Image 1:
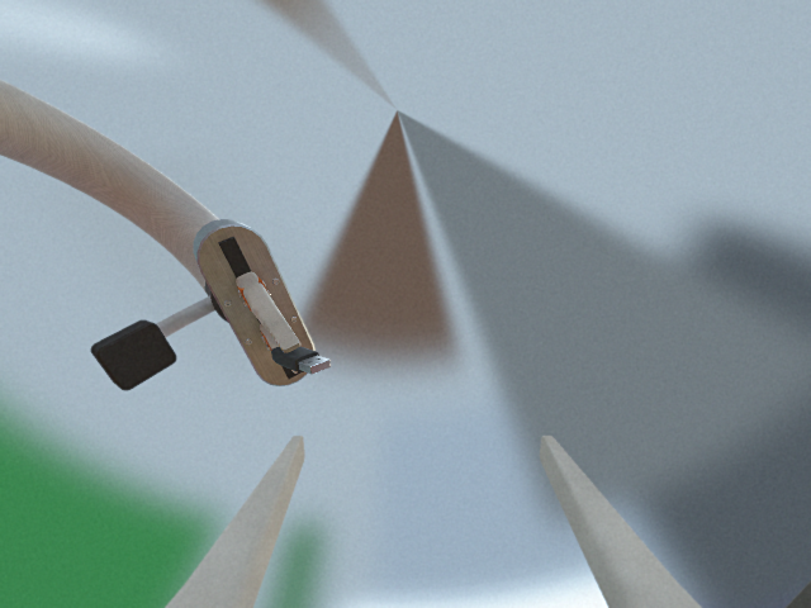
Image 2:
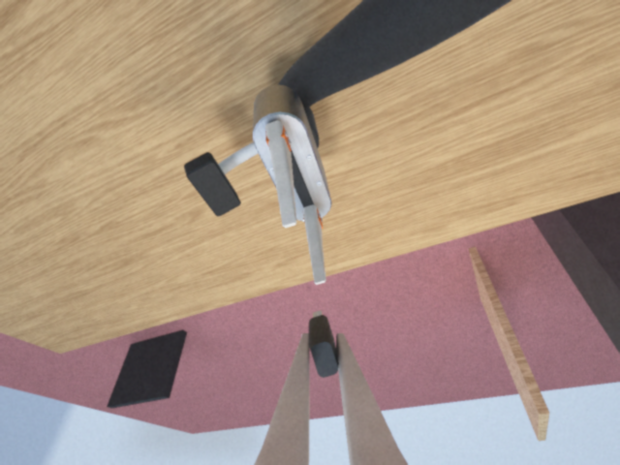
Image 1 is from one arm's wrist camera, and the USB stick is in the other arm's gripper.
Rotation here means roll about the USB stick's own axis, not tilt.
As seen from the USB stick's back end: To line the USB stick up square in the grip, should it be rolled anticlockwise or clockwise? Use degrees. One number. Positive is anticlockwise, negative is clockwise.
-17
